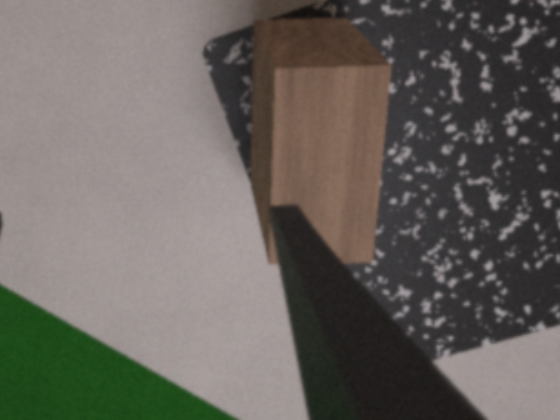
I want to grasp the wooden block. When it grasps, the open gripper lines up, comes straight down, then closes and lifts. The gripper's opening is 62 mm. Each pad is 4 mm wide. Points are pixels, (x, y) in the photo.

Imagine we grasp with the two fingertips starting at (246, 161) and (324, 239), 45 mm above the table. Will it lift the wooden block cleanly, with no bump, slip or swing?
No
